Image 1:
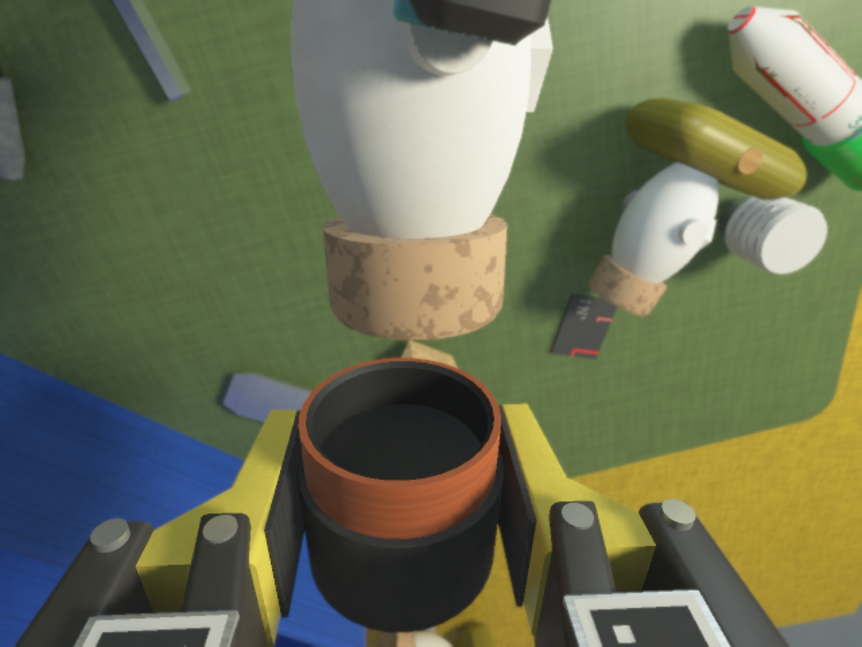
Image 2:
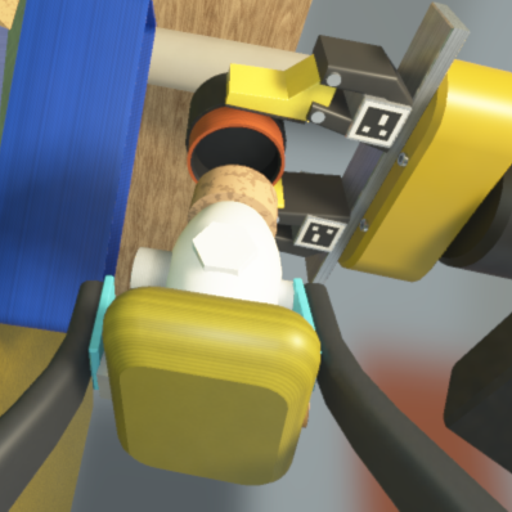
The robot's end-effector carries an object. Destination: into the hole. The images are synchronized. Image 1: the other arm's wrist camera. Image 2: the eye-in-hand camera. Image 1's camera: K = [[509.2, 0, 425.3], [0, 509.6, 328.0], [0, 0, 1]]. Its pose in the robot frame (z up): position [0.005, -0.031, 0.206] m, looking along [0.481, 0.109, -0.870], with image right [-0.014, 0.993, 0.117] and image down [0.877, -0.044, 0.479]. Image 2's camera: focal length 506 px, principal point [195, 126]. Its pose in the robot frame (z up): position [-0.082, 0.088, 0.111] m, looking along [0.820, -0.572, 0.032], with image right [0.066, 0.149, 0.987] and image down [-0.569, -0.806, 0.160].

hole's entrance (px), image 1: [400, 411]
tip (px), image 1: [416, 306]
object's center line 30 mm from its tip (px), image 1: [412, 101]
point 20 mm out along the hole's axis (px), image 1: [399, 311]
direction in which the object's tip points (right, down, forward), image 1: [0.01, 0.92, 0.39]
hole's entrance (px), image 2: [235, 163]
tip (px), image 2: [235, 196]
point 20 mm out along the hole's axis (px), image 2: [236, 202]
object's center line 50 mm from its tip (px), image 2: [215, 332]
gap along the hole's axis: 20.4 mm
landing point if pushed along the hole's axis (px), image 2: [235, 157]
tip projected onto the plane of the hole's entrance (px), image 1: [416, 407]
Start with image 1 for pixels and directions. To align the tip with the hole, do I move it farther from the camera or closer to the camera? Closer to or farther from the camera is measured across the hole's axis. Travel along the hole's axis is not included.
closer
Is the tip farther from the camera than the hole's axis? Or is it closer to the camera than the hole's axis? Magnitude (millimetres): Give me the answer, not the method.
farther, 0.9 mm
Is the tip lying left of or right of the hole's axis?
right
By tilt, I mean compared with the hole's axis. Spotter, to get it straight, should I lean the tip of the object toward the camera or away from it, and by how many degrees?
Away from the camera, 6°
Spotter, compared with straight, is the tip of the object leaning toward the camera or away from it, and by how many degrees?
Toward the camera, 6°
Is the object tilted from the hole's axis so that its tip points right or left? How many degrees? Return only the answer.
right, 1°
